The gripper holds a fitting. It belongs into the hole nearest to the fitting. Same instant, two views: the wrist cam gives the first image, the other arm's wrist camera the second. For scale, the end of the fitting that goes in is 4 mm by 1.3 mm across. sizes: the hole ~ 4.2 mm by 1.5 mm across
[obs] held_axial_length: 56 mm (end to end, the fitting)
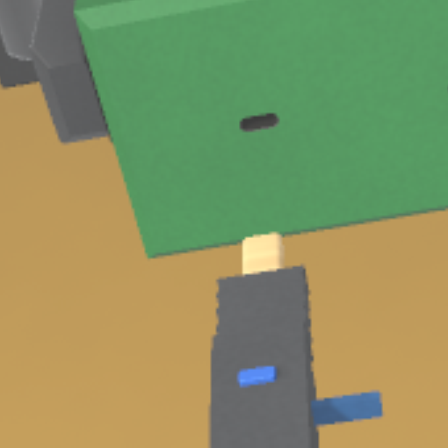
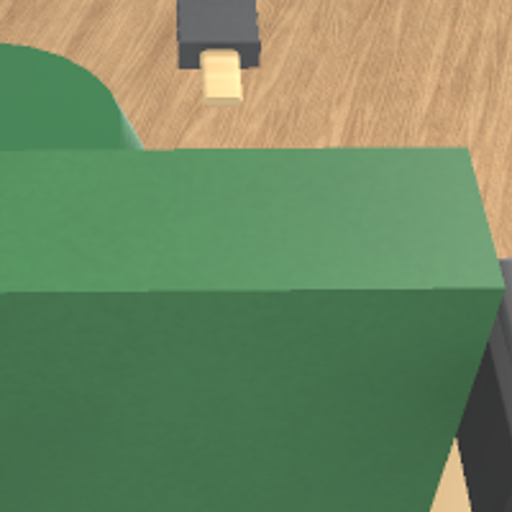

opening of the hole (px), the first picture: [259, 122]
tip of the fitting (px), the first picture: [262, 240]
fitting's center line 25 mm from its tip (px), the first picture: [265, 411]
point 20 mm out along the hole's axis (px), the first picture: [261, 227]
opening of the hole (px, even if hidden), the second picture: [235, 267]
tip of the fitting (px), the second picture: [222, 102]
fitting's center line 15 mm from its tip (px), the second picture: [216, 11]
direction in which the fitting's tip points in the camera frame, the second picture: [0.01, 0.78, -0.63]
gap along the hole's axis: 22.3 mm
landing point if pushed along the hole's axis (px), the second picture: [234, 267]
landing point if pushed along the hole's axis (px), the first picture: [259, 122]

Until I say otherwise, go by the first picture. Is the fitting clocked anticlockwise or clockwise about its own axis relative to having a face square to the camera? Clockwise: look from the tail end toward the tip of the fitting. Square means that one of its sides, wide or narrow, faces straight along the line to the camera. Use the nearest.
anticlockwise

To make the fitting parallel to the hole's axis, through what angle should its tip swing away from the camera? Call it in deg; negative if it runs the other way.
0

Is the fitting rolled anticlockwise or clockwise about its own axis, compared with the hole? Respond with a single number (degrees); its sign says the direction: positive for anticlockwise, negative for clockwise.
0
